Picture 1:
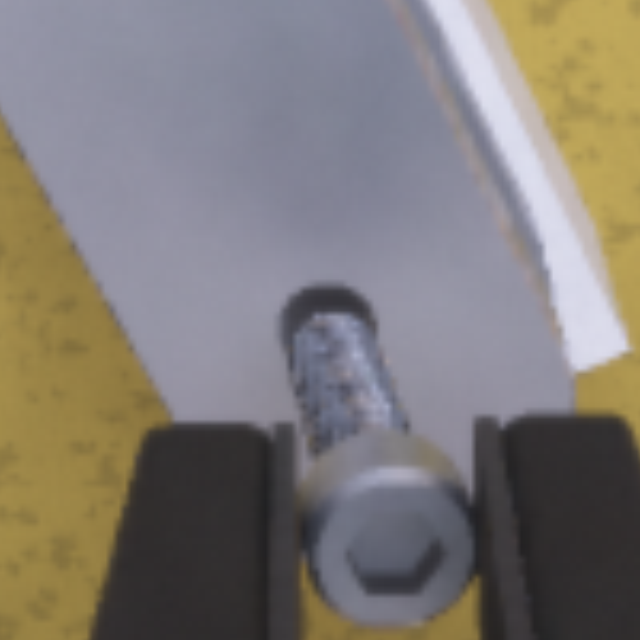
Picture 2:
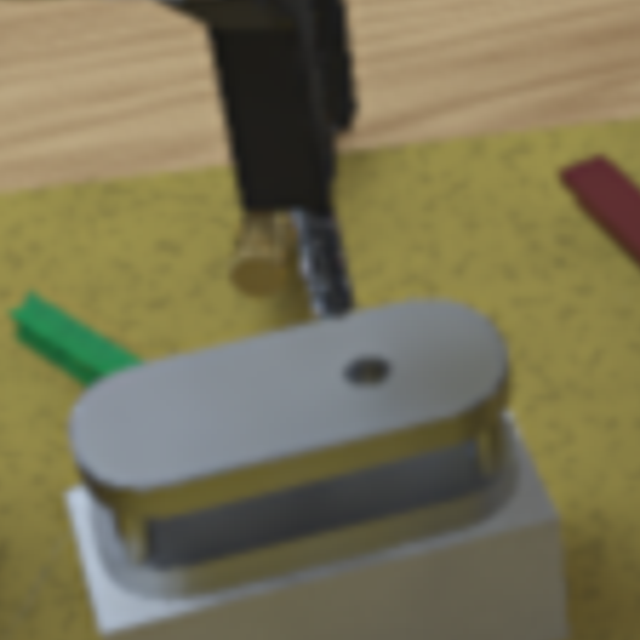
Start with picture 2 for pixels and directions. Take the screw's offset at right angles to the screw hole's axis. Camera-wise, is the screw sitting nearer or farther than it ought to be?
farther
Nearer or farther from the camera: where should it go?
nearer
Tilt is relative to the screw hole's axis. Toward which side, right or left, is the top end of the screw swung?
left
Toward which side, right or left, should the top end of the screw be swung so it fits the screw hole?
right
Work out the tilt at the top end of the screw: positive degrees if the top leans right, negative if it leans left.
-4°
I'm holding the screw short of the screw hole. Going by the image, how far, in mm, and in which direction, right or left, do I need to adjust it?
3 mm, right
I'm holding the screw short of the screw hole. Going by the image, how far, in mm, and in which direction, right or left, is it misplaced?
3 mm, left
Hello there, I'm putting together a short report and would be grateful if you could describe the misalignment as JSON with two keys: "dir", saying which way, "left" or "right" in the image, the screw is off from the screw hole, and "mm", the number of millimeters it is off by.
{"dir": "left", "mm": 3}
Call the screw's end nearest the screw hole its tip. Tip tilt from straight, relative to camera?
7° toward the camera.
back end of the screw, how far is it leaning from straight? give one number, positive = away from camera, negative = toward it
+7°
